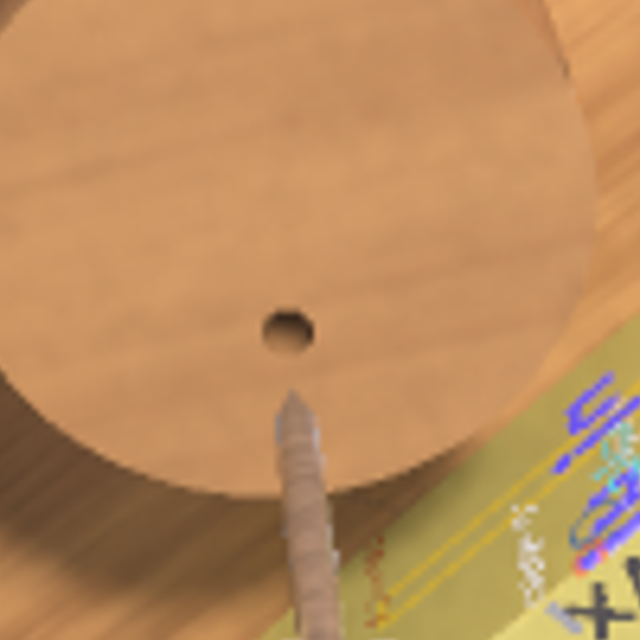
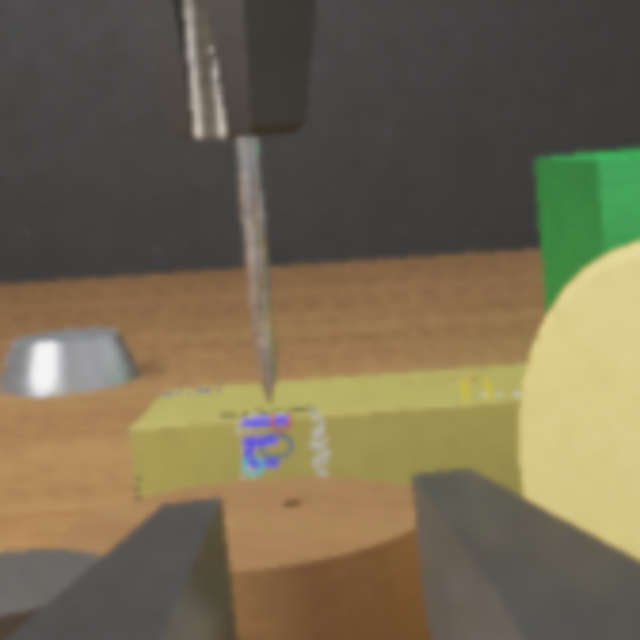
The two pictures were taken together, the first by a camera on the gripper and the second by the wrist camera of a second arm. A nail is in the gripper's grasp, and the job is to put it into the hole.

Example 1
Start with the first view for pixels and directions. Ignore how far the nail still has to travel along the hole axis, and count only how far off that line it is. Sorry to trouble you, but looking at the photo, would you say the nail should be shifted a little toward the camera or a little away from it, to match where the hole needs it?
away
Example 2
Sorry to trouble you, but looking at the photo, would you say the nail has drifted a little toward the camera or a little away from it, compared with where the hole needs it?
toward
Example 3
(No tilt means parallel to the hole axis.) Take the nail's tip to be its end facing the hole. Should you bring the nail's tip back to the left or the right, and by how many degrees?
The right, 3°
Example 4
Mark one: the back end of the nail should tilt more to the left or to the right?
left
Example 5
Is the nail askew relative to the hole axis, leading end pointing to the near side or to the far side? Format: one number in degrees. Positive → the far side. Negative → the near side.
-2
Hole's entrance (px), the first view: (287, 333)
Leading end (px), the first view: (292, 390)
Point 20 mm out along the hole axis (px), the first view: (290, 453)
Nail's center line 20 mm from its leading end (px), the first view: (309, 534)
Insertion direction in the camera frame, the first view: [0.03, -0.59, 0.81]
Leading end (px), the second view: (269, 404)
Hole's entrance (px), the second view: (296, 502)
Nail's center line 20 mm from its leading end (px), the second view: (258, 273)
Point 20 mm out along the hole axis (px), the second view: (286, 375)
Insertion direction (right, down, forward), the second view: [0.07, 0.99, 0.08]
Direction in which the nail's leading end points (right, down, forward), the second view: [0.09, 1.00, 0.02]
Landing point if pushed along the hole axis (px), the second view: (278, 507)
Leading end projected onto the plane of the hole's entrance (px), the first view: (289, 296)
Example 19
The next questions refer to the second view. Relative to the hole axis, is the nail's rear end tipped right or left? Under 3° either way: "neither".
neither
